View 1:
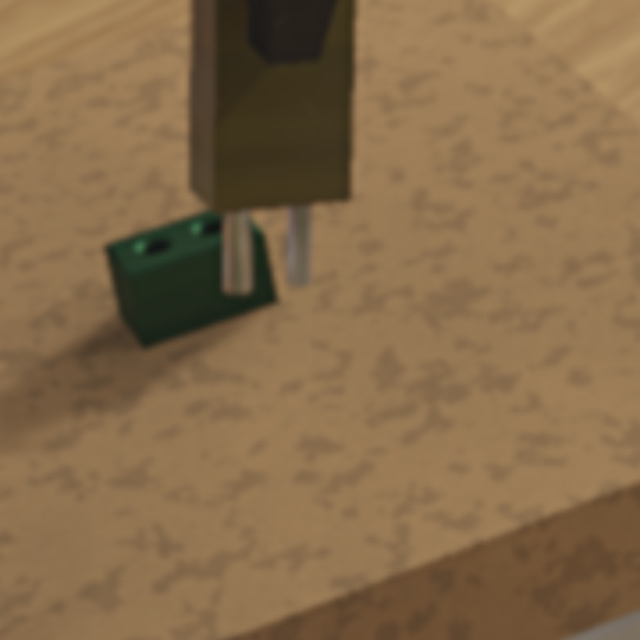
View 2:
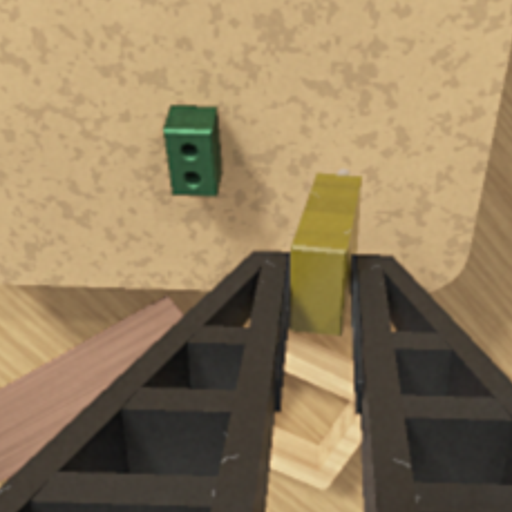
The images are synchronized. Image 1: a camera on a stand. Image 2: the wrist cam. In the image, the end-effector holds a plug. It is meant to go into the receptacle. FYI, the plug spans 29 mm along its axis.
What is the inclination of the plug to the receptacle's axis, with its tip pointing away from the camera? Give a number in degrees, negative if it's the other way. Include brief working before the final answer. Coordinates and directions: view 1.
If it were straight, the plug would be seen about 61° from end-on
It's seen about 71° from end-on
Its rear end leans 71 - 61 = 10° away from the camera, so its tip points towards the camera
Final answer: -10
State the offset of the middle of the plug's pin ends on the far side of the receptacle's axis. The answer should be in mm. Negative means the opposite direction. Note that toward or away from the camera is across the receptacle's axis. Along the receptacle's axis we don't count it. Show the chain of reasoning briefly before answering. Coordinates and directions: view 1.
View 1: tip at [268, 286], receptacle at [183, 236]
View 2: tip at [342, 191], receptacle at [190, 165]
Let g be the gap along the axis, d the offset away from view 1's camera, and s the offset to the right in view 1
s ≈ 5.8 mm
In view 1 it looks -5.2 mm out along the axis: 0.88 g + 0.47 d - 0.01 s = -5.2
In view 2 it looks 21.7 mm across the axis (right is positive): -1.0 d - 0.06 s = 21.7
Solving: g = 5.9 mm, d = -22.0 mm
Final answer: -22.0
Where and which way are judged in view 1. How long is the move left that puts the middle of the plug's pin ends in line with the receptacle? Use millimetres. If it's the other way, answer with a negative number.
5.8
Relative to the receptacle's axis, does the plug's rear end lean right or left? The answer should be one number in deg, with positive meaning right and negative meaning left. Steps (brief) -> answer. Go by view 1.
Tip at [268, 286]
10 mm back along its center line: [270, 162]
If it were straight, that would be at [245, 173]
The difference has a component of 27.1 px right
At about 13.17 px/mm, that's 27.1 / 13.17 = 2.1 mm
Its rear end leans asin(2.1 / 10) = 12° that way, so its tip points left
Final answer: 12
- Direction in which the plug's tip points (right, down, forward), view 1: [-0.04, 0.97, 0.25]
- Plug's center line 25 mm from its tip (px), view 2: [321, 275]
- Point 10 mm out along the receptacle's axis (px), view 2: [180, 206]
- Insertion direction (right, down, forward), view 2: [0.02, -0.67, 0.74]
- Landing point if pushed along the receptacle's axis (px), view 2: [342, 167]
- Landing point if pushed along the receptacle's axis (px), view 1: [281, 350]
